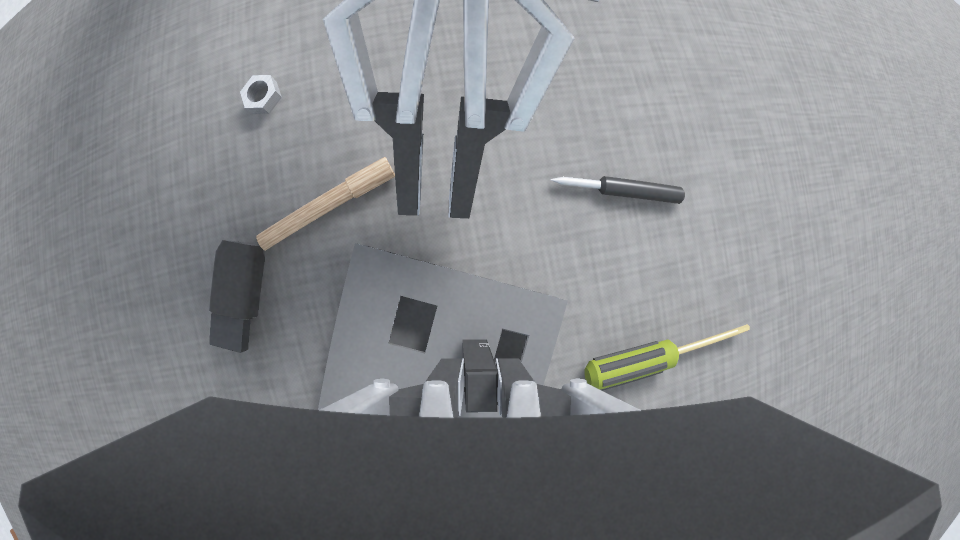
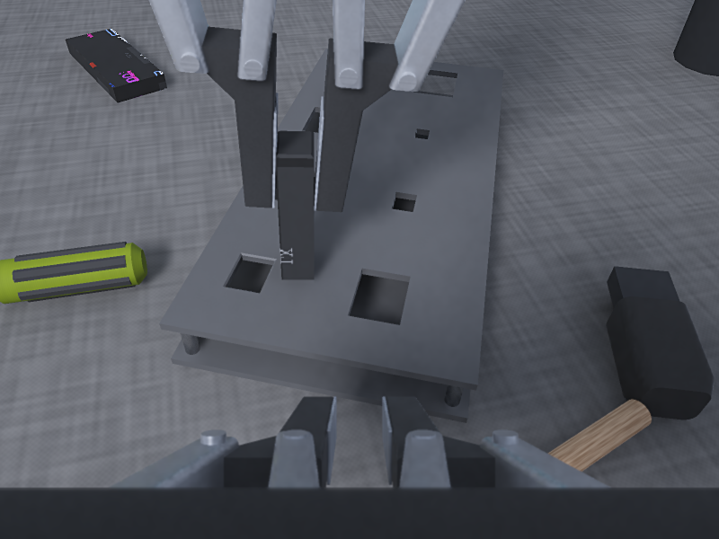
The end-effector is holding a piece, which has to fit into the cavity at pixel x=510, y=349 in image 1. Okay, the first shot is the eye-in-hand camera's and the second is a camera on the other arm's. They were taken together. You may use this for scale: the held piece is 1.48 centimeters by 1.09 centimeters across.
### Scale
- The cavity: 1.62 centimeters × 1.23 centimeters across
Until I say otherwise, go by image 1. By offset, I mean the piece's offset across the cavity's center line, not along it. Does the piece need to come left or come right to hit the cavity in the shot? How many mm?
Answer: Right, 16.5 mm
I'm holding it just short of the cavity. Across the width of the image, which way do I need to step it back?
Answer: To the right.
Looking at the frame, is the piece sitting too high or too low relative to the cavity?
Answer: Too low
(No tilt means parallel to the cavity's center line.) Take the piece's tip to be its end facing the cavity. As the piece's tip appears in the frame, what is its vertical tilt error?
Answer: Tip tilted up
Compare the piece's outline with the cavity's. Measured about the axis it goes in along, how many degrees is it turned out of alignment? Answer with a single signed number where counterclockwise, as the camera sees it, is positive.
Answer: +15 degrees
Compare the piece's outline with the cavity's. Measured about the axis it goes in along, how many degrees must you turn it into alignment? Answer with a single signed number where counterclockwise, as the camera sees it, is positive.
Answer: -15 degrees
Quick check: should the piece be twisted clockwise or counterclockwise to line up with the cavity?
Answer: clockwise
